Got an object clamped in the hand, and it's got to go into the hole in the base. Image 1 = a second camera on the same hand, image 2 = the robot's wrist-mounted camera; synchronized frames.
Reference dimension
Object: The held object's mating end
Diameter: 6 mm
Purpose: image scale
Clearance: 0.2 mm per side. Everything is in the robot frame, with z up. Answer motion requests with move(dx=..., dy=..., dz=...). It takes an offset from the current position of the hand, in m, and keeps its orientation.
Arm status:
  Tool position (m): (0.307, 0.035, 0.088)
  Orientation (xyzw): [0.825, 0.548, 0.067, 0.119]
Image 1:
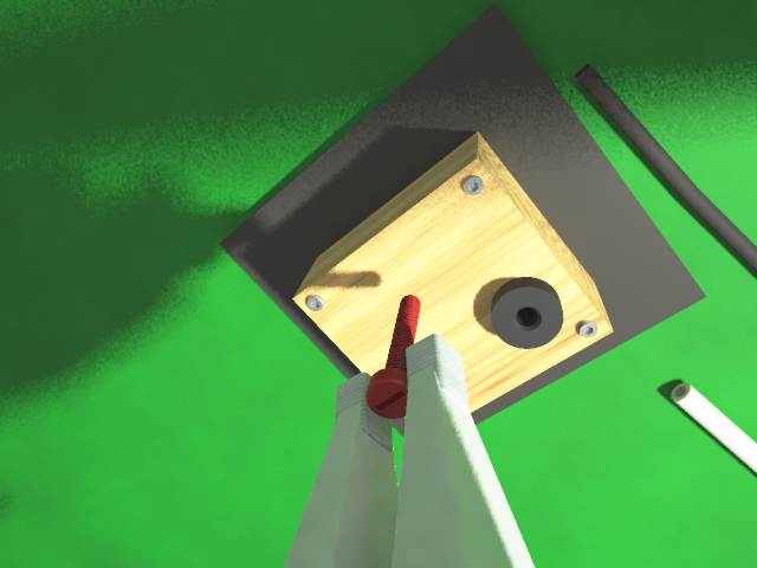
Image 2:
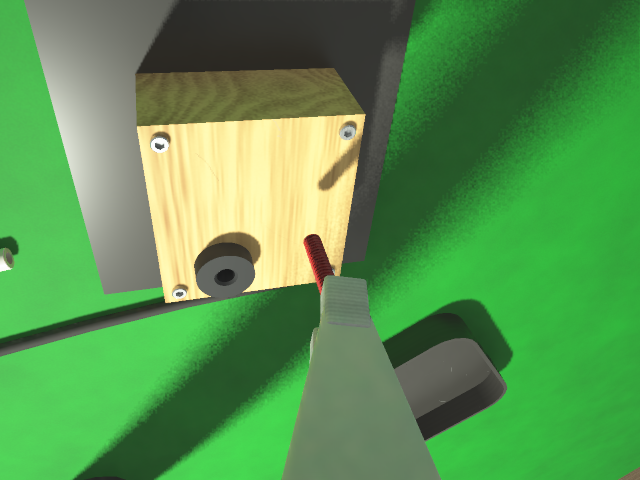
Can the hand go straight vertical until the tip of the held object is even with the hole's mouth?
move(dx=0.000, dy=0.000, dz=-0.009)

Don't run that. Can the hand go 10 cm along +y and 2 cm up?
move(dx=0.000, dy=0.100, dz=0.020)
